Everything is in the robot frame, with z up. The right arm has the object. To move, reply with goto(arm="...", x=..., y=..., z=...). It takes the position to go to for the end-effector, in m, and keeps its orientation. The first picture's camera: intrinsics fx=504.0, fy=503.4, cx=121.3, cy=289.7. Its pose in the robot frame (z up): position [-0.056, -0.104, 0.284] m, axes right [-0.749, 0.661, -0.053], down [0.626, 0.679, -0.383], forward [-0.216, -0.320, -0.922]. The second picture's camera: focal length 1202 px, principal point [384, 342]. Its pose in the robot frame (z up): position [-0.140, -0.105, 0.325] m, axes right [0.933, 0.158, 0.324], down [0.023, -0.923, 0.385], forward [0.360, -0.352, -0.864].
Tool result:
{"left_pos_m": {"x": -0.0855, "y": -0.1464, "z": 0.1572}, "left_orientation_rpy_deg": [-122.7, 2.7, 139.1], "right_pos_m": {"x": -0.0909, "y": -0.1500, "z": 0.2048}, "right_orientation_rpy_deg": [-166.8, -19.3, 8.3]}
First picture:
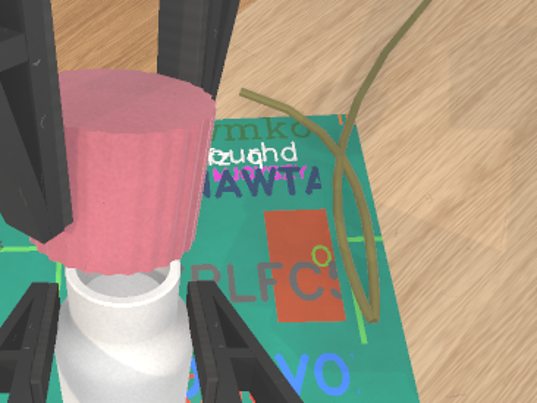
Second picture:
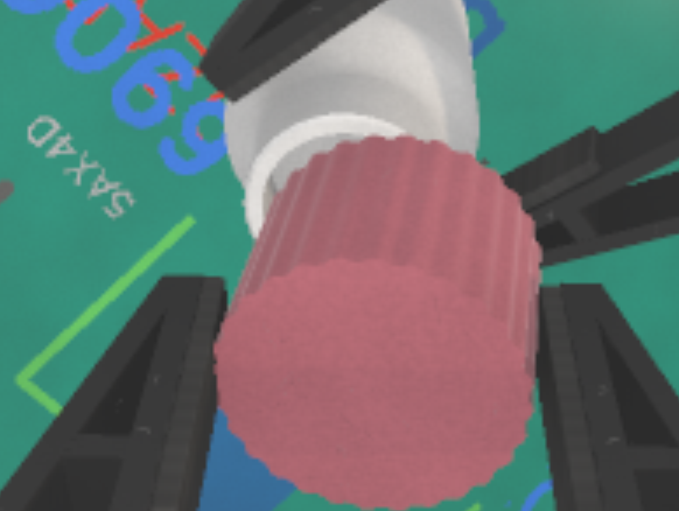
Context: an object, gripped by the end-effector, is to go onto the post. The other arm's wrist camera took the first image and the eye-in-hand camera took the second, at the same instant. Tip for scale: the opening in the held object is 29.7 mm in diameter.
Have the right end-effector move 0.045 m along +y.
goto(arm="right", x=-0.0909, y=-0.1050, z=0.2048)
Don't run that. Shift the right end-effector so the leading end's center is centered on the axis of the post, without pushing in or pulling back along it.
goto(arm="right", x=-0.0970, y=-0.1539, z=0.2018)
